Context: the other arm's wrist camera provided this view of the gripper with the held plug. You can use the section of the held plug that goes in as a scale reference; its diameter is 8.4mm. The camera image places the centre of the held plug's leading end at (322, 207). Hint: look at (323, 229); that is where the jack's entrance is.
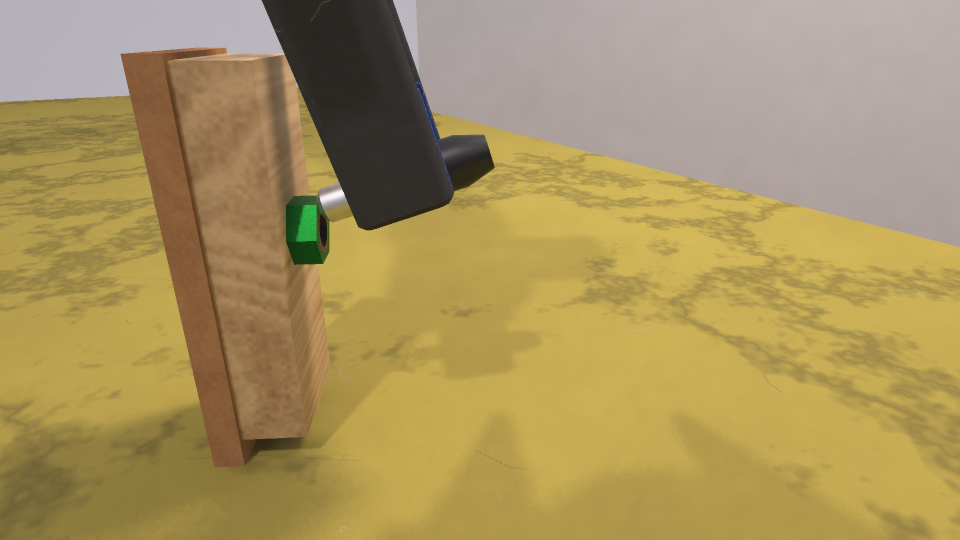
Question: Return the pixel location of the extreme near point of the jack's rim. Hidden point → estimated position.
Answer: (319, 229)

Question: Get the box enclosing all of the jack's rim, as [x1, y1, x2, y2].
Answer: [319, 211, 326, 247]

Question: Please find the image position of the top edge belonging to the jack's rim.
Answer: (322, 211)

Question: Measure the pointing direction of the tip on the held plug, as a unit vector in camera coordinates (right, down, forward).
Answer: [-0.95, 0.31, 0.04]

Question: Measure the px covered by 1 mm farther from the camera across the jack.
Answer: 0.9

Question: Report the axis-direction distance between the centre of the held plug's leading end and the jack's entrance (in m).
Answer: 0.0010

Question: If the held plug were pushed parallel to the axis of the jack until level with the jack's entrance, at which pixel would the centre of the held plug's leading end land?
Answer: (317, 207)

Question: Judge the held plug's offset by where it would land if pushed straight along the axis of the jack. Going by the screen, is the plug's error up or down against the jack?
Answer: The error is up on the screen.

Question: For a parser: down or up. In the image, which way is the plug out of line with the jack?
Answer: up

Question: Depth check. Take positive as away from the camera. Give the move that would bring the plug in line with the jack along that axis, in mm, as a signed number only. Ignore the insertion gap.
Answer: +5.0

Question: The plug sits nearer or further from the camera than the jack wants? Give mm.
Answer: Nearer, 5.0 mm.

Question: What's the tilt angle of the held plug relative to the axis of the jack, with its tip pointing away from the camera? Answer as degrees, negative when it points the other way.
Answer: 5

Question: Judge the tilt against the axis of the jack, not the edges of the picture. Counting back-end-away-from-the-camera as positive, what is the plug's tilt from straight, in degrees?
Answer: -5 degrees

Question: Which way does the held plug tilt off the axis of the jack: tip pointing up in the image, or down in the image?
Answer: down

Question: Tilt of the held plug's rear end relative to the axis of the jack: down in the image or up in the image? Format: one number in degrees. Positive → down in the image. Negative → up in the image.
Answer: -17
